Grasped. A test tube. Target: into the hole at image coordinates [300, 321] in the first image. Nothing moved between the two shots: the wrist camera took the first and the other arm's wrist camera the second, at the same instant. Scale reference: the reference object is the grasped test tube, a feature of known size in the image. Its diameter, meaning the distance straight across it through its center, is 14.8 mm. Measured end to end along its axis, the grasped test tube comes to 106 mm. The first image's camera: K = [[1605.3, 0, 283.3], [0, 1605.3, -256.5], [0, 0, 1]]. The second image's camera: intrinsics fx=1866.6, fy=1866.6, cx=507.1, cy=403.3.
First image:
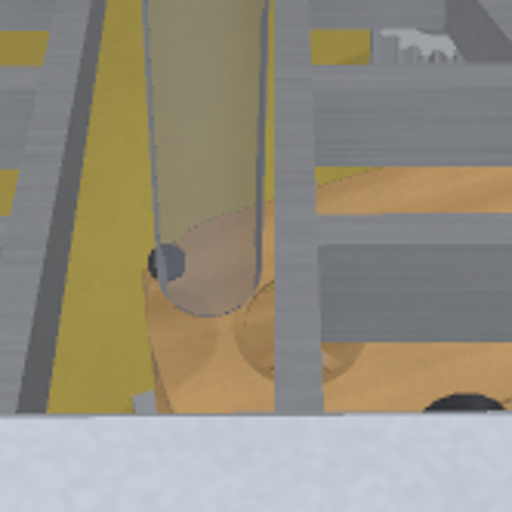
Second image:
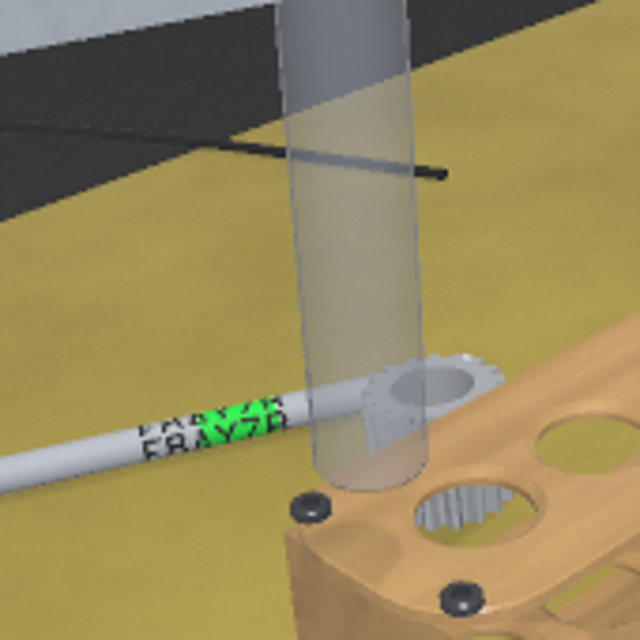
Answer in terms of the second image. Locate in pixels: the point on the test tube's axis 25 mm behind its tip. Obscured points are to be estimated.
(359, 292)
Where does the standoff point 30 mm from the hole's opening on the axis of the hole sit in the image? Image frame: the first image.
(302, 206)
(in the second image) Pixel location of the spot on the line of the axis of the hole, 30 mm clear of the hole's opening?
(461, 306)
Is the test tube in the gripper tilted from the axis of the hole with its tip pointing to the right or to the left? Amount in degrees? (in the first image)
1° left
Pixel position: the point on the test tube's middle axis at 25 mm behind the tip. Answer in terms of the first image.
(207, 172)
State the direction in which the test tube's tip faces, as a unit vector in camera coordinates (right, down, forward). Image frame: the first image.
[-0.02, 0.74, 0.67]
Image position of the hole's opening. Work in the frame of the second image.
(474, 505)
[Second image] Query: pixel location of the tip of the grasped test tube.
(370, 464)
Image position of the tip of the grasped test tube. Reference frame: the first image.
(209, 271)
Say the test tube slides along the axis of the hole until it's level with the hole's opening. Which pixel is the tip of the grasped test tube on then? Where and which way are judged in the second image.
(376, 522)
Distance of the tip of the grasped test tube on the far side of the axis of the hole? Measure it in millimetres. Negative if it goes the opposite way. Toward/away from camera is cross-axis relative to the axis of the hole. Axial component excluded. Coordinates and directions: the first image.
3
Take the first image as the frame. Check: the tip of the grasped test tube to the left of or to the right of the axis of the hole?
Left
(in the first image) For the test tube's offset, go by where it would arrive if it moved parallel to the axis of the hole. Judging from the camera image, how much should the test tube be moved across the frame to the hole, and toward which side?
13 mm toward the right
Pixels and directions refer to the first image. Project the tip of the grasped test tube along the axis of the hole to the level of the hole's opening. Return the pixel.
(211, 304)
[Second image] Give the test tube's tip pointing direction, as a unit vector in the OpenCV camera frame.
[0.02, 0.86, 0.51]
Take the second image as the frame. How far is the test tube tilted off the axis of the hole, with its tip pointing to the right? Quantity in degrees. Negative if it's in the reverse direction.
-1
